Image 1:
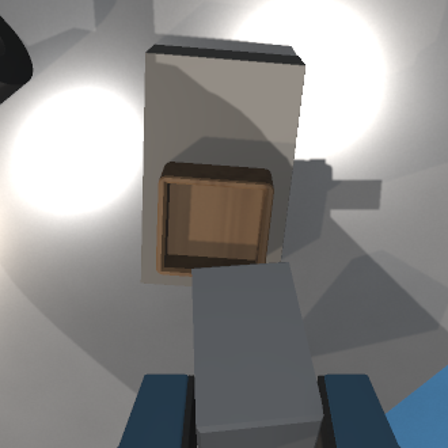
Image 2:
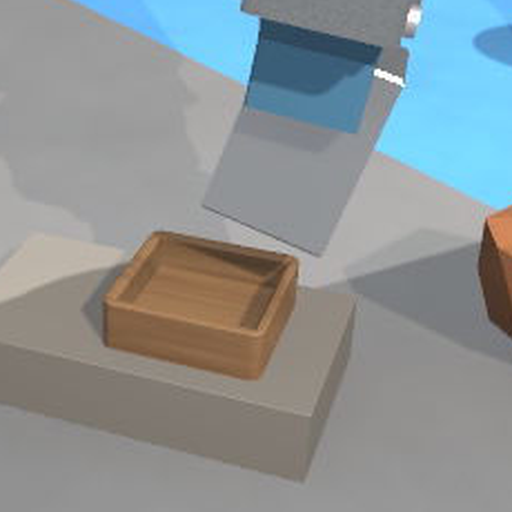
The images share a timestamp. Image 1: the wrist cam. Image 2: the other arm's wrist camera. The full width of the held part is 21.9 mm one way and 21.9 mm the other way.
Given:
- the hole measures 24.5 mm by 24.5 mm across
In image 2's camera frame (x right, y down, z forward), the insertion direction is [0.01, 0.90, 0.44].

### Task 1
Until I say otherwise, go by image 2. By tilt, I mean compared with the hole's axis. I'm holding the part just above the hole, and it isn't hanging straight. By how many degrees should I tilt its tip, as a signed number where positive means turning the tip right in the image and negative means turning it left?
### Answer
18°

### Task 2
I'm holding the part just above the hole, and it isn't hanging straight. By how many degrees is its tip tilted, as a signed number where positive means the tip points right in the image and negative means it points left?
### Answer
-18°

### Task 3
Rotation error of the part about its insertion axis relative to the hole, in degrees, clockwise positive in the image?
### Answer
-5

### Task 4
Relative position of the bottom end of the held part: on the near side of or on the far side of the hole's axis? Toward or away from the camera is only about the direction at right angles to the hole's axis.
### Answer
Far side

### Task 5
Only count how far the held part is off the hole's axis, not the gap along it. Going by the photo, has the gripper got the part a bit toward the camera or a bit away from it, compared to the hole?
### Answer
A bit away from the camera, 5.0 mm.

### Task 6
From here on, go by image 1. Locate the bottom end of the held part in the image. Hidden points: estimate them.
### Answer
(239, 292)

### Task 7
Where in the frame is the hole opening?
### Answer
(213, 231)

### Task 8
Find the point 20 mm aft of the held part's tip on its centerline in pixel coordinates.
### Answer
(249, 376)

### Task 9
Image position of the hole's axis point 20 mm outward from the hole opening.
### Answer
(209, 279)

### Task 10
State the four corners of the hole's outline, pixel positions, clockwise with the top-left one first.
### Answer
(166, 184), (265, 191), (256, 275), (163, 268)

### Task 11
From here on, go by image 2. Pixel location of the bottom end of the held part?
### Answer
(268, 210)

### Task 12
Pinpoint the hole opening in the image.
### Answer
(203, 277)

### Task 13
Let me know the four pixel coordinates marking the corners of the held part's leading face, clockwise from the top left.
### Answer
(225, 169), (329, 213), (316, 256), (203, 207)

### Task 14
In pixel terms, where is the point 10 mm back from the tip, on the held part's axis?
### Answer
(290, 162)

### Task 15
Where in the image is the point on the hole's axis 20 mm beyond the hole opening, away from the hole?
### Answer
(209, 177)

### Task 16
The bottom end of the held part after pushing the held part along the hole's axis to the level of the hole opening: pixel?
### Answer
(264, 268)

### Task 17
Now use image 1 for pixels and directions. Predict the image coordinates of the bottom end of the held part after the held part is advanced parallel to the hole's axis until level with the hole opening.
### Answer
(239, 263)
